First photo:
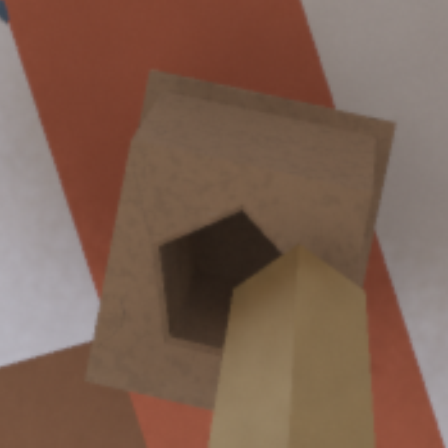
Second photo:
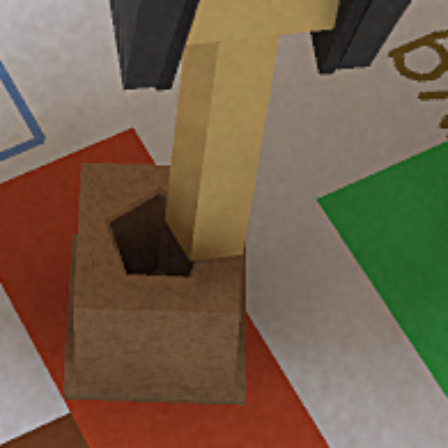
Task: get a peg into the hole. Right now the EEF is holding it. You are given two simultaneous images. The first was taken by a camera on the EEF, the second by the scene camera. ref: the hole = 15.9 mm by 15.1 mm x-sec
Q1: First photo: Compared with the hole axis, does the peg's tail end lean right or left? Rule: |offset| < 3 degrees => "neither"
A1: neither
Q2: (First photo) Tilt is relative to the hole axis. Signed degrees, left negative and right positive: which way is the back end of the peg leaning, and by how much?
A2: +2°
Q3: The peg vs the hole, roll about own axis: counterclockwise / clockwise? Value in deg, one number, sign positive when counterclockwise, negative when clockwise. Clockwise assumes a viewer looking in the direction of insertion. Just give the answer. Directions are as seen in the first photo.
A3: 11
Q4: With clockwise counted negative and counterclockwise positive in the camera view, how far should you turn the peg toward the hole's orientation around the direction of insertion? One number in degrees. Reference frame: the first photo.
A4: -11°
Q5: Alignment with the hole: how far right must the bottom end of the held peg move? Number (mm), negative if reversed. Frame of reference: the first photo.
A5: -7.9
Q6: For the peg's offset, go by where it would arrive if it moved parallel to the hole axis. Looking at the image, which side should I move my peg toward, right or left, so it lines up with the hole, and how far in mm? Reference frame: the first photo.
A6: Left, 7.9 mm
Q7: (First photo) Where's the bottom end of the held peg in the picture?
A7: (299,311)
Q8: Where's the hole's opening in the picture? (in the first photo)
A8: (226,287)
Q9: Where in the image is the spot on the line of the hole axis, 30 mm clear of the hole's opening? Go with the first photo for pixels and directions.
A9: (194,390)
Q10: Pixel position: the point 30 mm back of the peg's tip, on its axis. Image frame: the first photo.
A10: (294,423)
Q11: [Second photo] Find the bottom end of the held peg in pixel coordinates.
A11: (209,226)
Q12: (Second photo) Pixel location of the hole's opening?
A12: (158,236)
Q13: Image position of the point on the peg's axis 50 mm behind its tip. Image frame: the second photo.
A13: (236,38)
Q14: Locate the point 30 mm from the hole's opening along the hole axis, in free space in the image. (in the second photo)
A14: (162,130)
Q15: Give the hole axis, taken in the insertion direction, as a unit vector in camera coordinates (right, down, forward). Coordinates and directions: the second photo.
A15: [0.00, 0.62, 0.78]
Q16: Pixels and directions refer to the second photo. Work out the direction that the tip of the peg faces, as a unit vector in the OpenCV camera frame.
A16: [-0.04, 0.62, 0.78]
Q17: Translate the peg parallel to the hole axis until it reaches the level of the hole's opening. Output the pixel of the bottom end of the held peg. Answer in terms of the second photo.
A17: (208,236)
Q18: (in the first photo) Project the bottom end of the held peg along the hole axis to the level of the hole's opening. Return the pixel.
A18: (300,302)
